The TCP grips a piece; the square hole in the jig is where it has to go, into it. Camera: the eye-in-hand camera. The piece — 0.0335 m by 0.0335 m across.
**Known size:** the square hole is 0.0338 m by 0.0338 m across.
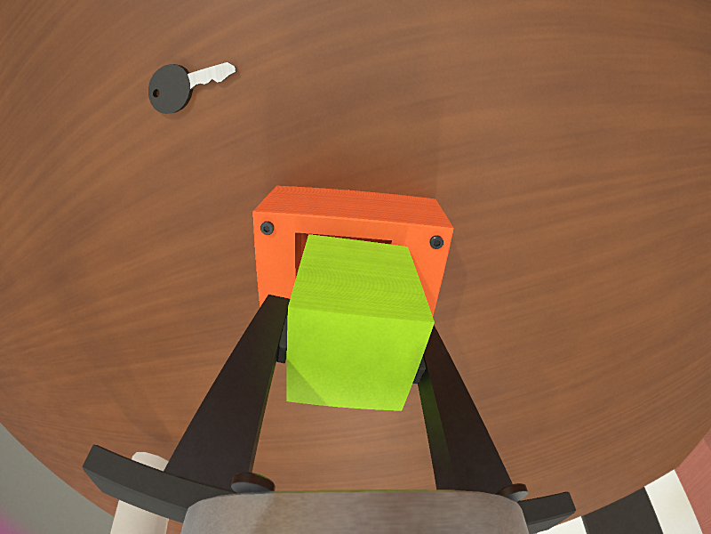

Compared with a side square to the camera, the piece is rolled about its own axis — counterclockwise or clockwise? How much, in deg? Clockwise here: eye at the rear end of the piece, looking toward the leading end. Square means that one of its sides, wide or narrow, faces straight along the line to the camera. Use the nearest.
Clockwise, 8°
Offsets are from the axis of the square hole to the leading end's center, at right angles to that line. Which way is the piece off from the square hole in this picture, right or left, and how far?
Right, 4.3 mm
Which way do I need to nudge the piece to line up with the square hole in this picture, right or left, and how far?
Left, 4.3 mm
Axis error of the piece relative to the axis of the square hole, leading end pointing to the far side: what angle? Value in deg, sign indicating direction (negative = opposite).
1
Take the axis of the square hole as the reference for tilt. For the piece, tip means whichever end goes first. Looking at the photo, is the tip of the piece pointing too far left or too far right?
It's pointing too far left.
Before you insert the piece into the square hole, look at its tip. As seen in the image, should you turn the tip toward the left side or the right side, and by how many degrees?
The right side, 3 degrees
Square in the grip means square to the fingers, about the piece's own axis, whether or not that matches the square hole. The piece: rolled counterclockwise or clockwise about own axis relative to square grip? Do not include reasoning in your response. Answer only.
Counterclockwise
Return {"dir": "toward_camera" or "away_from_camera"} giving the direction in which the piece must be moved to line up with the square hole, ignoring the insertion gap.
{"dir": "away_from_camera"}
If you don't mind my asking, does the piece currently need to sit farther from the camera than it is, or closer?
farther
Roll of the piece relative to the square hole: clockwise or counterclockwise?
Clockwise
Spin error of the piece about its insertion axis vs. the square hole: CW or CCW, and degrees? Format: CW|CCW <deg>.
CW 4
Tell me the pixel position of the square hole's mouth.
(340, 278)
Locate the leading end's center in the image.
(351, 283)
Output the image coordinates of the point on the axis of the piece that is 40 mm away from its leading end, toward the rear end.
(352, 363)
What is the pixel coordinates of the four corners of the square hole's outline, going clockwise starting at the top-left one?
(295, 232), (392, 240), (380, 317), (296, 310)
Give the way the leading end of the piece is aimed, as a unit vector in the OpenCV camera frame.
[-0.01, -0.47, 0.88]
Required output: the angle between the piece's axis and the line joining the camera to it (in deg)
31°
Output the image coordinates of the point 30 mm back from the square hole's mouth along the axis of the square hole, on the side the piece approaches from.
(333, 331)
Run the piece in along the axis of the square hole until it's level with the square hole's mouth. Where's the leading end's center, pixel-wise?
(352, 277)
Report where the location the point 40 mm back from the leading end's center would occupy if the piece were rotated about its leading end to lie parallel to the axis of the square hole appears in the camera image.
(345, 365)
